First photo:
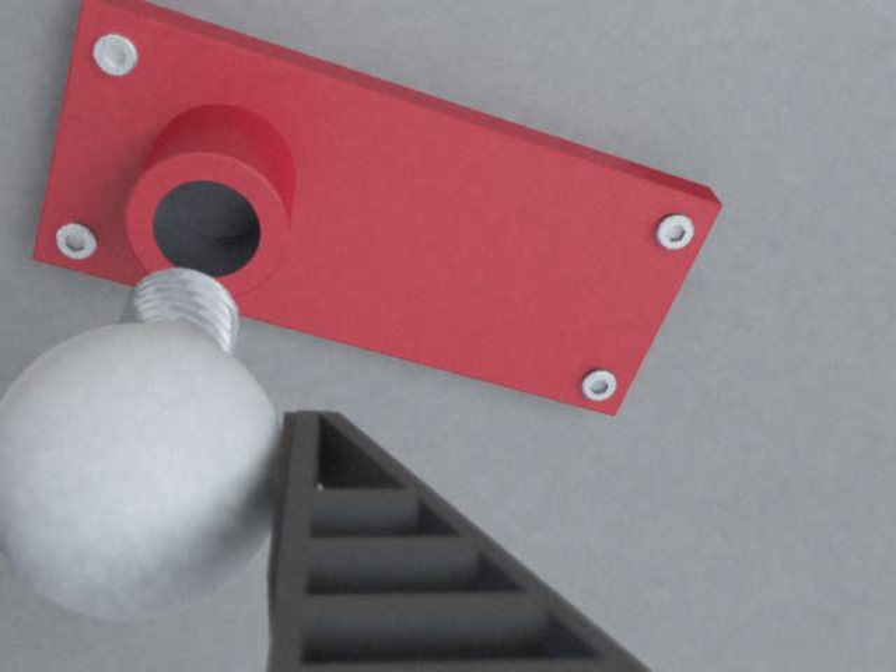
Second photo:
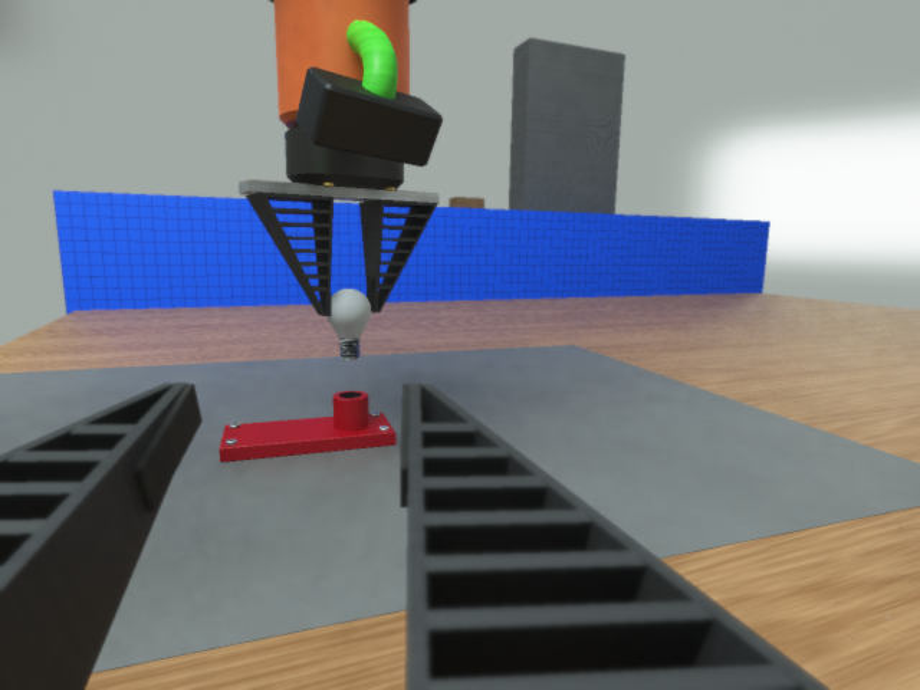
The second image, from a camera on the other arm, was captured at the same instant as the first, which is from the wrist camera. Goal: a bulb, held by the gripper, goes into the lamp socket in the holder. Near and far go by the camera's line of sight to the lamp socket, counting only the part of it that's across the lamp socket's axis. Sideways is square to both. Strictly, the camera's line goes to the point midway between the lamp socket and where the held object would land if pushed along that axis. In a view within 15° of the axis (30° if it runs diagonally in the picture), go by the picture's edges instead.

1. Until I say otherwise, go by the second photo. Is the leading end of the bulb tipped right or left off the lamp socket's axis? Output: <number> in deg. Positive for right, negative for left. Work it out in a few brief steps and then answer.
Leading end at (349, 358)
30 mm back along its center line: (348, 304)
If it were straight, that would be at (348, 304)
The difference has a component of 0.1 px left
At about 1.85 px/mm, that's 0.1 / 1.85 = 0.1 mm
Its back end leans asin(0.1 / 30) = 0° that way
Answer: 0
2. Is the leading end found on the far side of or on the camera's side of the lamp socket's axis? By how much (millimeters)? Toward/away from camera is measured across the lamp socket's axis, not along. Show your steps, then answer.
The second photo: leading end at (349, 358), lamp socket at (350, 395)
The first photo: leading end at (182, 315), lamp socket at (206, 230)
Let g be the gap along the axis, d the offset away from the second photo's camera, and s the offset to the right in the second photo
s ≈ -0.1 mm
In the second photo it looks 20.6 mm out along the axis: 0.96 g + 0.27 d = 20.6
In the first photo it looks 9.3 mm out along the axis: 0.43 g + 0.9 d - 0.1 s = 9.3
Solving: g = 21.4 mm, d = 0.1 mm
Answer: 0.1 mm to the far side
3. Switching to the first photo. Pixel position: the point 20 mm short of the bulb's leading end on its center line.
(151, 424)
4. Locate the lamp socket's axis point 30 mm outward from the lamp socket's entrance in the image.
(169, 357)
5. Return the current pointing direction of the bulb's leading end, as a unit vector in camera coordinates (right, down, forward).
[-0.07, -0.50, 0.86]
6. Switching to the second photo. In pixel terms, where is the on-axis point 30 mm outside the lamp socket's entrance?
(349, 342)
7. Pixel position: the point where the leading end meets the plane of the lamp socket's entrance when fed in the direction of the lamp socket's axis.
(350, 394)
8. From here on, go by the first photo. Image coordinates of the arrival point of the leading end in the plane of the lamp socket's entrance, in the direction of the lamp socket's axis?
(207, 231)
